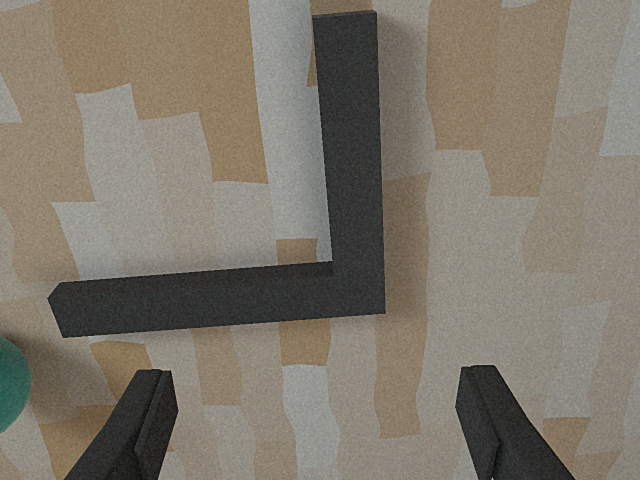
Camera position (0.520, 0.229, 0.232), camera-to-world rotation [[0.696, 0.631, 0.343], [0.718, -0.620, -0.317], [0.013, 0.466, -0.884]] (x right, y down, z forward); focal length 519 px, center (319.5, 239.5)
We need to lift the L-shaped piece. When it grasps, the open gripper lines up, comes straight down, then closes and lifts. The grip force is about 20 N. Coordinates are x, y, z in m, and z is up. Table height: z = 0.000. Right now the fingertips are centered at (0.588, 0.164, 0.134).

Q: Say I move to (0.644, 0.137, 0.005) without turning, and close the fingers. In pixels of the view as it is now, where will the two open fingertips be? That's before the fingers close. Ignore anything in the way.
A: (285, 297) and (420, 295)

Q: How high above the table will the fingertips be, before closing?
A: 0.005 m

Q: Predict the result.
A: A finger hits the L-shaped piece on the way in.
